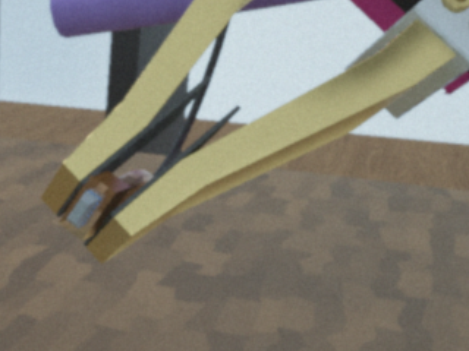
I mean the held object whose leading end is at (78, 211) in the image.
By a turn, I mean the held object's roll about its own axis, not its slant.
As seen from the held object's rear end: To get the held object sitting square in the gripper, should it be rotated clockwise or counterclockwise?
counterclockwise
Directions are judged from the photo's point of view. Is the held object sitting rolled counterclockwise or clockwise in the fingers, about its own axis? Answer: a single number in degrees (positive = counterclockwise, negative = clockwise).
+12
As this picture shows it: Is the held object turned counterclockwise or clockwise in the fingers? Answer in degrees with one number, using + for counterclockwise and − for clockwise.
+12
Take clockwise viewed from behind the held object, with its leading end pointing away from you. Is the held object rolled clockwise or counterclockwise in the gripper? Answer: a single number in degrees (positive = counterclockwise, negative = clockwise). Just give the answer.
-12
